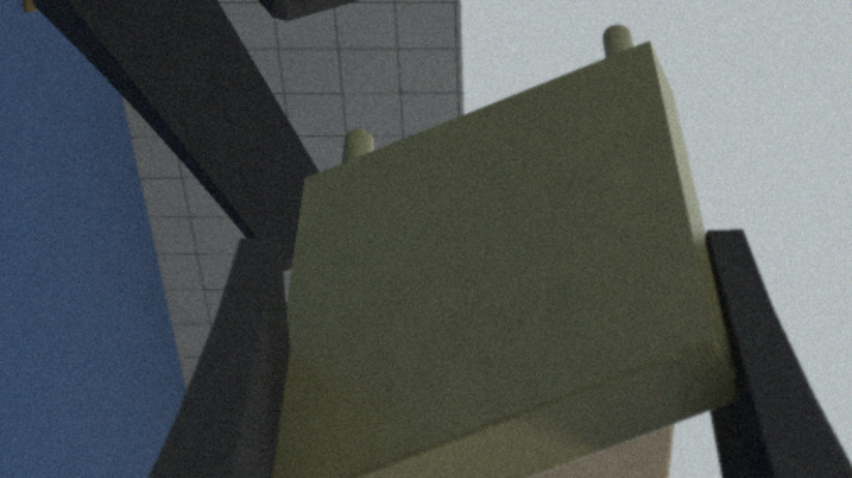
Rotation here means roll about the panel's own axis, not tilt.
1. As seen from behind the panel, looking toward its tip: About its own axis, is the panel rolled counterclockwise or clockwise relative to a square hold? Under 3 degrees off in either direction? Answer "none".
Counterclockwise

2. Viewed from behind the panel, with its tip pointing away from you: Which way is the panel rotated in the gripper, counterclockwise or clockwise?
Counterclockwise
